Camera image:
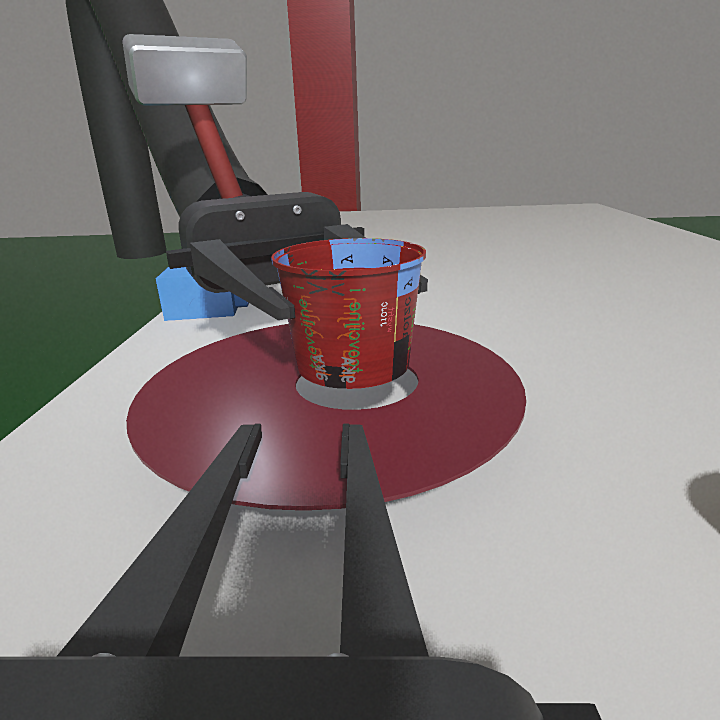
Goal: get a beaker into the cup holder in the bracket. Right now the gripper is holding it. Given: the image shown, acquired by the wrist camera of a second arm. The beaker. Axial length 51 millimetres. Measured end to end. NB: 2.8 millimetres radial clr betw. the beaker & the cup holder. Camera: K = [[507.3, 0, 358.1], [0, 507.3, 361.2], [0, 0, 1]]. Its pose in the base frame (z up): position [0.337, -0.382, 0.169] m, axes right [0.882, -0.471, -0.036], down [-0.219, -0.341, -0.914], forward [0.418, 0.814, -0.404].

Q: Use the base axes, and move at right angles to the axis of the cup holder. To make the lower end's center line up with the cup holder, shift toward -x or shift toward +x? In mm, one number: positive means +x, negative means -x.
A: 0.1
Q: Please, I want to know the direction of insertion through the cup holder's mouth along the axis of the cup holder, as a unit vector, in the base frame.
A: [0.00, 0.00, -1.00]
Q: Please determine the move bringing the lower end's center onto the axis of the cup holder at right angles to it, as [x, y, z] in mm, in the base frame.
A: [0.1, -2.5, 0.0]
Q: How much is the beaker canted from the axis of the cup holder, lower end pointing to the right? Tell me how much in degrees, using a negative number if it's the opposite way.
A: 0
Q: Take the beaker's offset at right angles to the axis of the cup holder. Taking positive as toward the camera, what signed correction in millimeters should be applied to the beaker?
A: +2.2 mm
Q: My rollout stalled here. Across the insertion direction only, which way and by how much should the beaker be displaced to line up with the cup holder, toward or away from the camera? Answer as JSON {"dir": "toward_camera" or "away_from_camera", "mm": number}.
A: {"dir": "toward_camera", "mm": 2.2}
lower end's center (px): [353, 363]
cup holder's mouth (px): [356, 379]
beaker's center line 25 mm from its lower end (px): [351, 311]
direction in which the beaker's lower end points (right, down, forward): [0.03, 0.91, 0.40]
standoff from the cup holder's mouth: 6.9 mm
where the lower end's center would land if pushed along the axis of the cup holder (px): [354, 377]
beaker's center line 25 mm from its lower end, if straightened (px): [351, 311]
